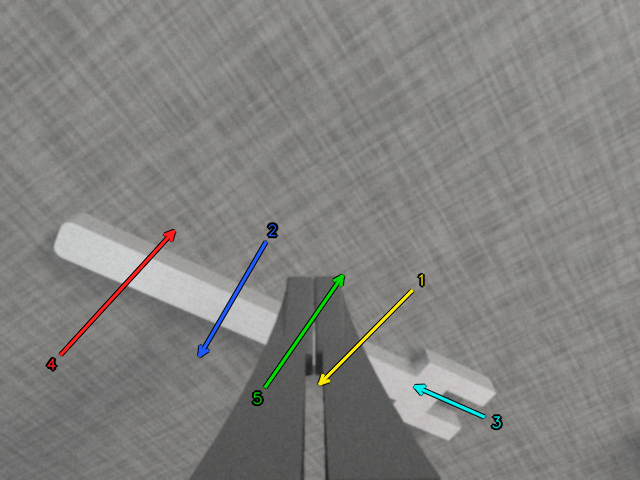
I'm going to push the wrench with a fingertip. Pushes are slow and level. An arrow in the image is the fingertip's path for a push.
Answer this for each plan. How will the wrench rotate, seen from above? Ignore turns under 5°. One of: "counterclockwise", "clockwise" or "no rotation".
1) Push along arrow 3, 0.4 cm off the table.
no rotation
